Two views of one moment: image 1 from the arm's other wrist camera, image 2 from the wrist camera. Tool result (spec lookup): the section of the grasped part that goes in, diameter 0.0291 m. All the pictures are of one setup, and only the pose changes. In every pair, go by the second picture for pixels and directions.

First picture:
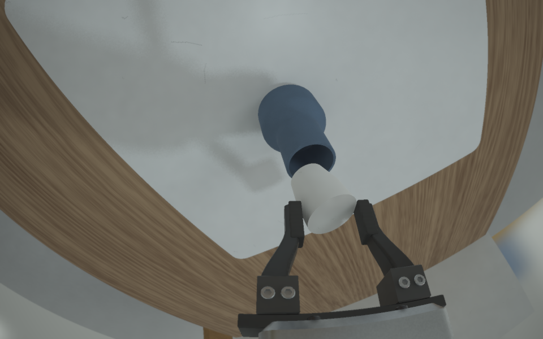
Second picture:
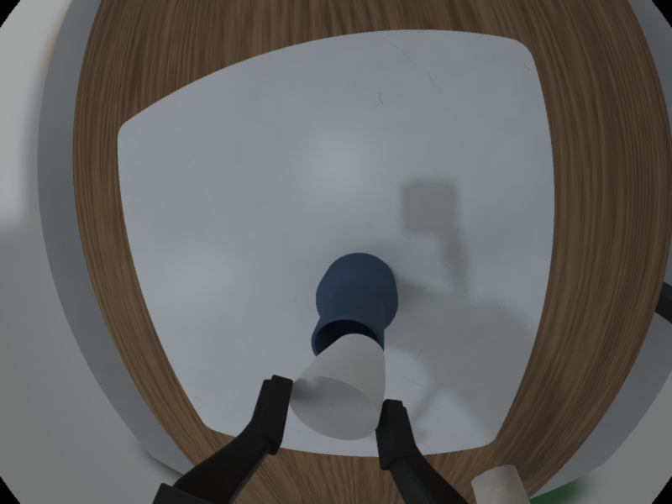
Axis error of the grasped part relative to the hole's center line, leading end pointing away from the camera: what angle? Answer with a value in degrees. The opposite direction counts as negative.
1
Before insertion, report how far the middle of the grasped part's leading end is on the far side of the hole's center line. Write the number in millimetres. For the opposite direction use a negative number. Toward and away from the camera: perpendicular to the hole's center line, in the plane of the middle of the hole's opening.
-2.9
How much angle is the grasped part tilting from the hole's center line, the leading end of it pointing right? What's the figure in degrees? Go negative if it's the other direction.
10
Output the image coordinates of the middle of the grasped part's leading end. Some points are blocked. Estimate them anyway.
(358, 356)
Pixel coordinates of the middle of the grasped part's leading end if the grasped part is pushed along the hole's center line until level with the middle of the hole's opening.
(359, 344)
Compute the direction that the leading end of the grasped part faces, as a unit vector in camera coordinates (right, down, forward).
[0.33, -0.21, 0.92]
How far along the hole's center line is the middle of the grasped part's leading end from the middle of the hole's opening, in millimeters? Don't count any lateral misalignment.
8.9 mm

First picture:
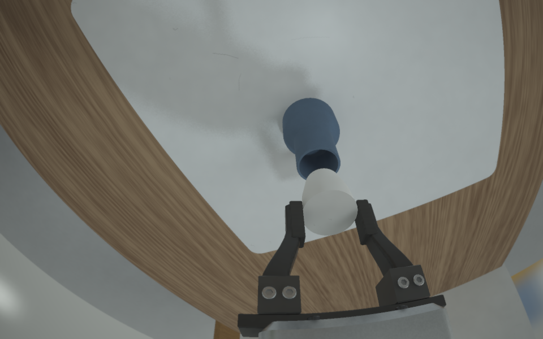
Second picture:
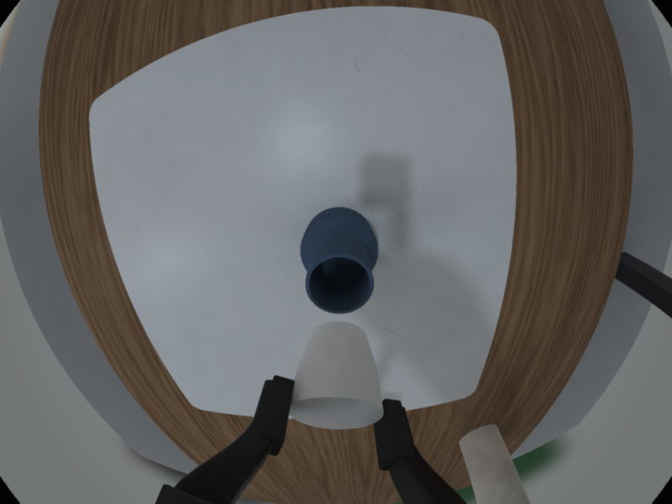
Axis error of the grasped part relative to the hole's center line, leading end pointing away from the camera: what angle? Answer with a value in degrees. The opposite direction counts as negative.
-12
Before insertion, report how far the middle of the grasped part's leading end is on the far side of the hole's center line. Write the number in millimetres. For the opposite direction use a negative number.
8.7
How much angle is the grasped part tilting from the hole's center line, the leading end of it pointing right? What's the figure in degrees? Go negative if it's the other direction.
2
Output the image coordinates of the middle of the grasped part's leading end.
(338, 339)
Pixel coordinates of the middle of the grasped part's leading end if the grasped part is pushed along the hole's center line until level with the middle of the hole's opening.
(338, 300)
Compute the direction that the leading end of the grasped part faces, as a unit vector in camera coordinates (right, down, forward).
[0.04, -0.53, 0.85]
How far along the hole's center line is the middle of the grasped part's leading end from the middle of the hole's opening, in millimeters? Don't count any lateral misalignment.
30.2 mm

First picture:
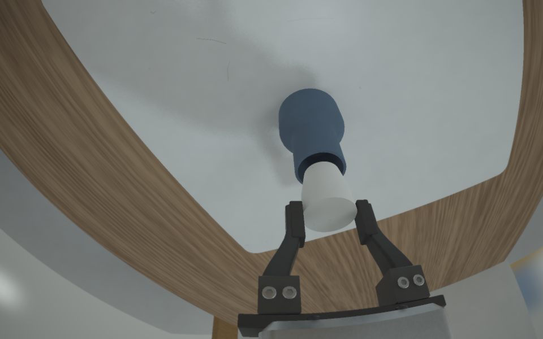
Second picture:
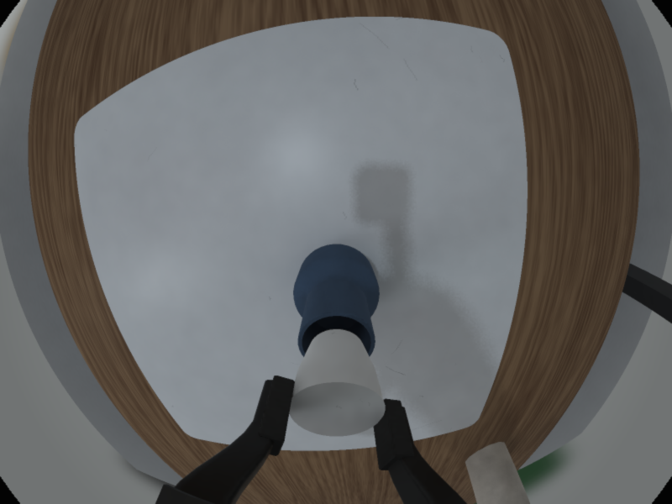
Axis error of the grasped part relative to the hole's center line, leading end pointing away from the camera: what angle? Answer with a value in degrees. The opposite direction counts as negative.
0
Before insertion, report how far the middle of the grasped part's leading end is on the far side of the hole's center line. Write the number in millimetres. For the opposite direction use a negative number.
0.0
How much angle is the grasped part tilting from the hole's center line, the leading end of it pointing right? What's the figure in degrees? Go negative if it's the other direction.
0
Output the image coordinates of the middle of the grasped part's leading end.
(336, 351)
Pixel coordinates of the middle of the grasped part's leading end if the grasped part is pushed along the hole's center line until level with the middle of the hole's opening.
(336, 344)
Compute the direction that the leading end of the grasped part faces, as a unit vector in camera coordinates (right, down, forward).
[0.00, -0.30, 0.96]
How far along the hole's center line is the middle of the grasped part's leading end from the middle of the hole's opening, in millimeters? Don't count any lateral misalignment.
4.3 mm

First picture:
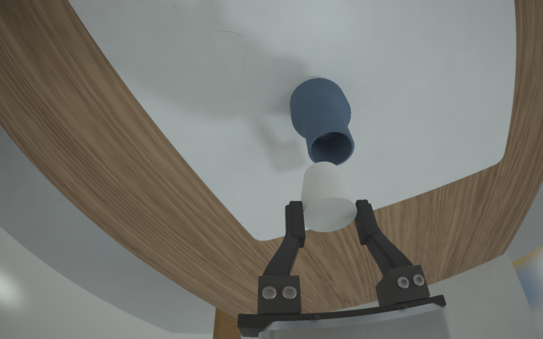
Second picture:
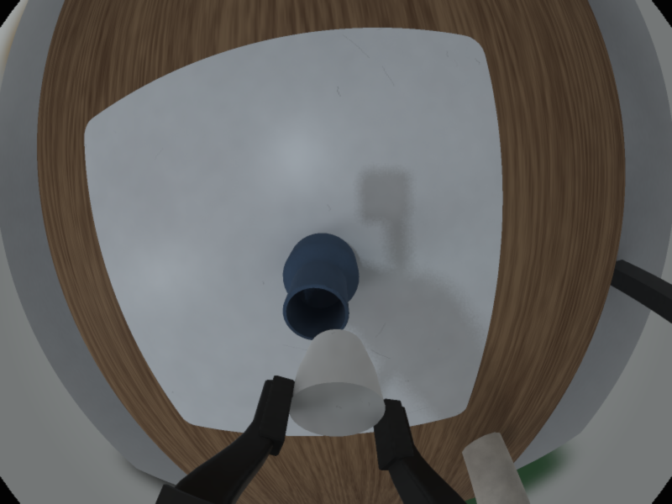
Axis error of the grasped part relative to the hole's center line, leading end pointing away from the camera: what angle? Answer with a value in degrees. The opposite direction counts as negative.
0
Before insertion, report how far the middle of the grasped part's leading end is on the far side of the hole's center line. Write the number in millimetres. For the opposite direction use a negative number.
1.7
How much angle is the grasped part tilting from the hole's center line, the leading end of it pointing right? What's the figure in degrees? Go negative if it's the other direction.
0
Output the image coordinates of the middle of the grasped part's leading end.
(336, 351)
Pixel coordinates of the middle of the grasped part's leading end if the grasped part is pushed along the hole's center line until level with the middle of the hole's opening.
(336, 318)
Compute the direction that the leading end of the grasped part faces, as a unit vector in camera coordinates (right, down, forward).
[0.00, -0.30, 0.96]
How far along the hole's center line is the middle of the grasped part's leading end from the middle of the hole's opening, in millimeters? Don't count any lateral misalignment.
25.7 mm

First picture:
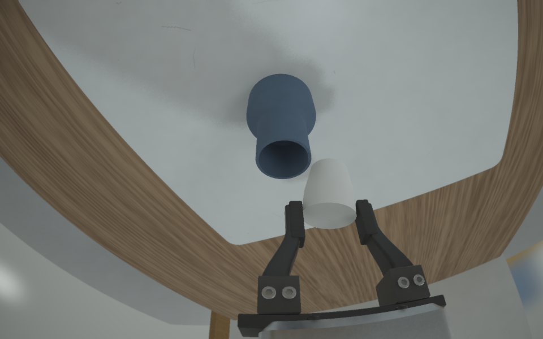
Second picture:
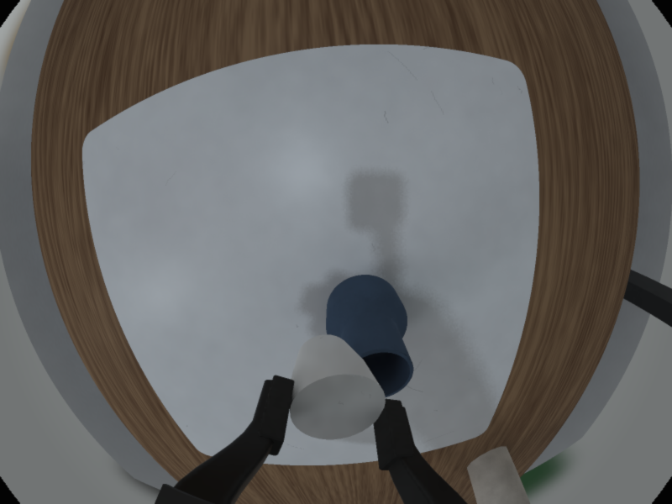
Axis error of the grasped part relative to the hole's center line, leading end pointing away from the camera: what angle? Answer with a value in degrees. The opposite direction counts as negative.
4
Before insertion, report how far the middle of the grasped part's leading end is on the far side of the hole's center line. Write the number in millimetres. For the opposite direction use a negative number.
-17.5
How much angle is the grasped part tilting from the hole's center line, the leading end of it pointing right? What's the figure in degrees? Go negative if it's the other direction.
-10
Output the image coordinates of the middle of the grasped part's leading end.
(324, 357)
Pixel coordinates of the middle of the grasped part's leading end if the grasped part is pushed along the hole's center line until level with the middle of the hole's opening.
(324, 354)
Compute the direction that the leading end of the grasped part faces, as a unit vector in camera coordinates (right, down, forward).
[-0.18, -0.16, 0.97]
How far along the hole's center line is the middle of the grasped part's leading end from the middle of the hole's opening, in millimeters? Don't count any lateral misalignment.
2.3 mm

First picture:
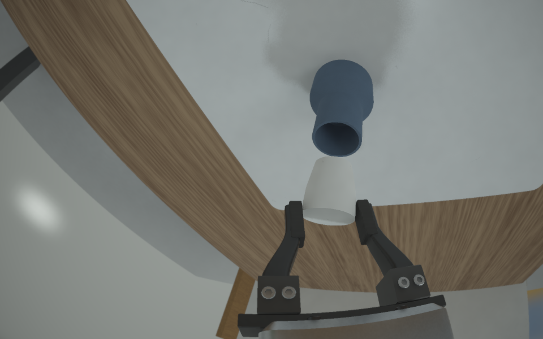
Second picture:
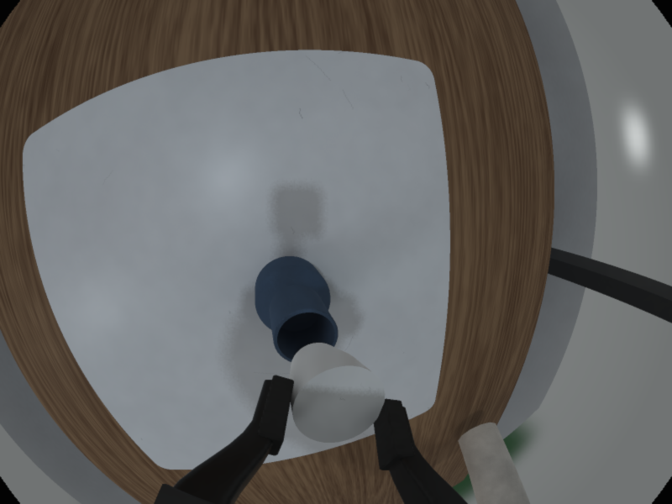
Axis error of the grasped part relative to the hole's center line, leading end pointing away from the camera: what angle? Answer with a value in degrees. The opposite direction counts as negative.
13
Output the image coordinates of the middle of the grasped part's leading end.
(316, 366)
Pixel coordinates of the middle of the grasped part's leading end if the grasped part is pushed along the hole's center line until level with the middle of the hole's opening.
(306, 338)
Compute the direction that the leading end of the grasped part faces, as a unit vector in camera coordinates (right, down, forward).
[-0.30, 0.01, 0.95]
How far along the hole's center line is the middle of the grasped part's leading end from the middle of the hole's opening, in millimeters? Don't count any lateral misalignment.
23.6 mm
